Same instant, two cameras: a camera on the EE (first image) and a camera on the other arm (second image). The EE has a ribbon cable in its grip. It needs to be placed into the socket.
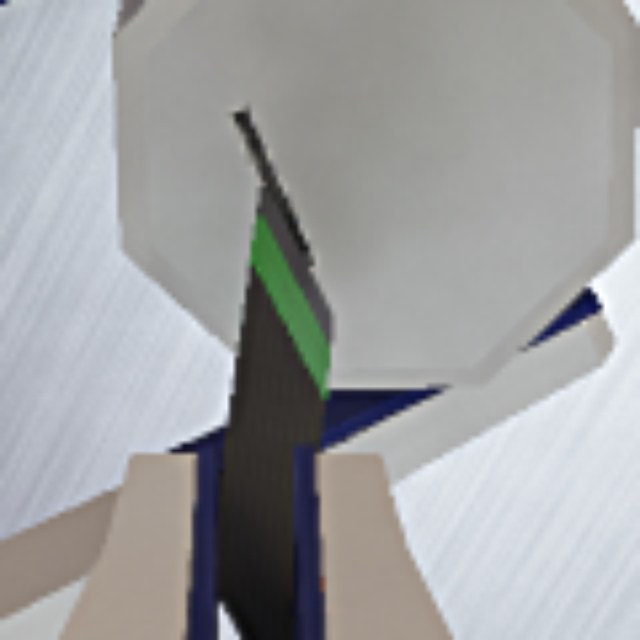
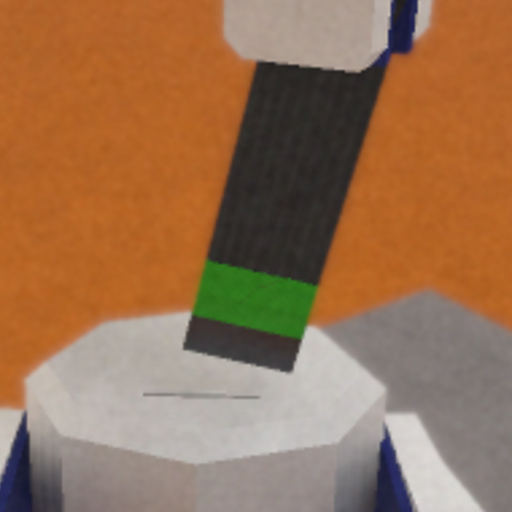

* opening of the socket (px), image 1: [274, 191]
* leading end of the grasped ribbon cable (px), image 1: [297, 251]
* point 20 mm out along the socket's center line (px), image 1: [275, 274]
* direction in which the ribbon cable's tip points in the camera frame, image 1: [0.09, -0.58, 0.81]
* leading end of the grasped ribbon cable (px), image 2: [237, 360]
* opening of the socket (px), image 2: [201, 394]
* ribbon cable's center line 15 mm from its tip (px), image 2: [275, 225]
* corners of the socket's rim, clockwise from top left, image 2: [143, 390], [260, 393], [259, 397], [142, 394]
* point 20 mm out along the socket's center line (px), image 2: [203, 194]
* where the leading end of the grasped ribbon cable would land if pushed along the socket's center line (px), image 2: [236, 394]
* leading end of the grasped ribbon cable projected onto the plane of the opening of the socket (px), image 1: [297, 237]
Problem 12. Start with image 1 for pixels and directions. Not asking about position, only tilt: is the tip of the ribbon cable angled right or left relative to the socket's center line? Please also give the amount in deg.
right, 4°
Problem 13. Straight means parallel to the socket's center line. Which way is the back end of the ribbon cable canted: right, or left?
It's canted left.
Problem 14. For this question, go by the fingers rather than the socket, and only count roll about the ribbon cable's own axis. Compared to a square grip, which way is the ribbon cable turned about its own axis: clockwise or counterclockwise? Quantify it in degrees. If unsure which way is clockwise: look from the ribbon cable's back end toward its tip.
counterclockwise, 25°
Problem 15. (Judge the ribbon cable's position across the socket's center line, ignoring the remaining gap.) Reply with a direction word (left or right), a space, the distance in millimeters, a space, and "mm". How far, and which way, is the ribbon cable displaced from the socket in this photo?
right 1.5 mm
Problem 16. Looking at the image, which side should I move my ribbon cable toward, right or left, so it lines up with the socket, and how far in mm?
Left, 1.5 mm
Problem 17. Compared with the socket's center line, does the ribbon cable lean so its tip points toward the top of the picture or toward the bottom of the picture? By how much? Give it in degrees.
up, 16°
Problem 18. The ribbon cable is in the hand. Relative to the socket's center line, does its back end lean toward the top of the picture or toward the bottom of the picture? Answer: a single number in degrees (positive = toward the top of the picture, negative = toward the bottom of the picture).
-16
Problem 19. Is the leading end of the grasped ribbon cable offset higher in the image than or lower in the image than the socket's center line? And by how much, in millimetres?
lower, 3.1 mm
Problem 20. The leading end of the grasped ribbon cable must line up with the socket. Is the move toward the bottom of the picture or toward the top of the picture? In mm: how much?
up, 3.1 mm
